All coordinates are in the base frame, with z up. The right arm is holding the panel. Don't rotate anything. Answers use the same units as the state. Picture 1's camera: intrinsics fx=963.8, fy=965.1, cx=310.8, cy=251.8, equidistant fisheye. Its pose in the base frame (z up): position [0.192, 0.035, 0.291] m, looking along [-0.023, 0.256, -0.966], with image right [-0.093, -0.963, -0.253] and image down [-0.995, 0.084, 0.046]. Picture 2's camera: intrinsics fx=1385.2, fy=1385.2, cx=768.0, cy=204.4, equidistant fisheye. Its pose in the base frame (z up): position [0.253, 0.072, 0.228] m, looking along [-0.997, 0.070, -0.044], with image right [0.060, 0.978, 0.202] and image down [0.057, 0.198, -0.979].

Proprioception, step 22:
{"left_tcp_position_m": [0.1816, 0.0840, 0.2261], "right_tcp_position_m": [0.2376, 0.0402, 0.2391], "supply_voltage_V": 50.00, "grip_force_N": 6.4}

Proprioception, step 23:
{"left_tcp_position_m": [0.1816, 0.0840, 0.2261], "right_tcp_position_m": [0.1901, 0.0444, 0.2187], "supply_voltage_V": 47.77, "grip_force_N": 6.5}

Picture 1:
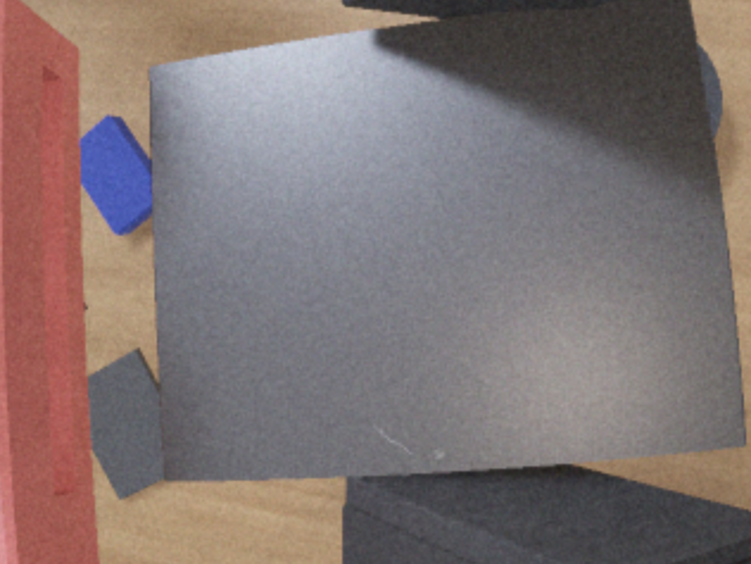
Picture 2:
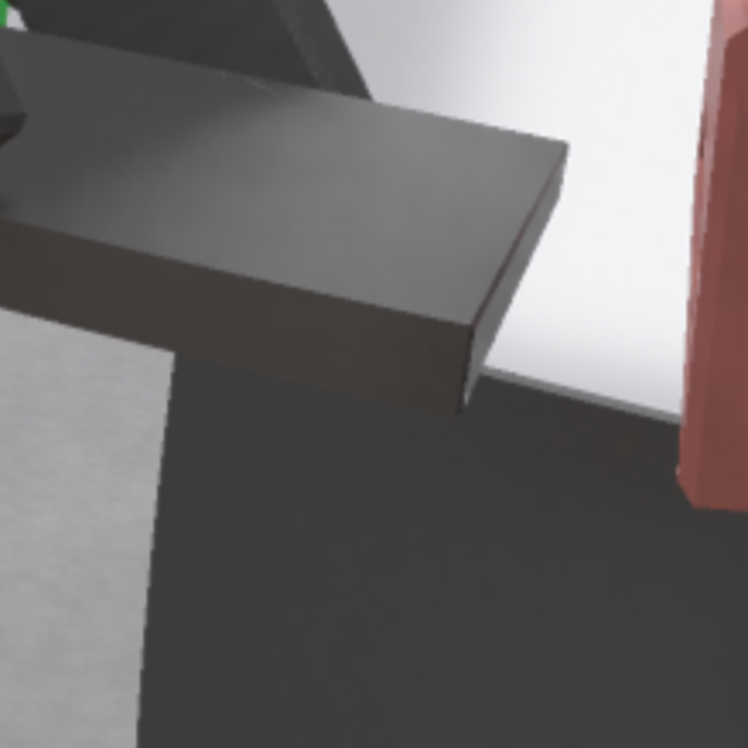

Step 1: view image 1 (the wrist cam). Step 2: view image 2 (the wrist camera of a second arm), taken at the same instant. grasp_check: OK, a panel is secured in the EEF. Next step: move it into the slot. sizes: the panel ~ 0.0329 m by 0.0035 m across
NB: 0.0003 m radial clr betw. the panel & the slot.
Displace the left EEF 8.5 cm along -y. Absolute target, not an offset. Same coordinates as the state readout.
[0.1816, -0.0010, 0.2261]
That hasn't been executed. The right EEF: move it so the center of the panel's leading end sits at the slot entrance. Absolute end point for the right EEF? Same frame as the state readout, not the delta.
[0.1904, 0.0516, 0.2232]
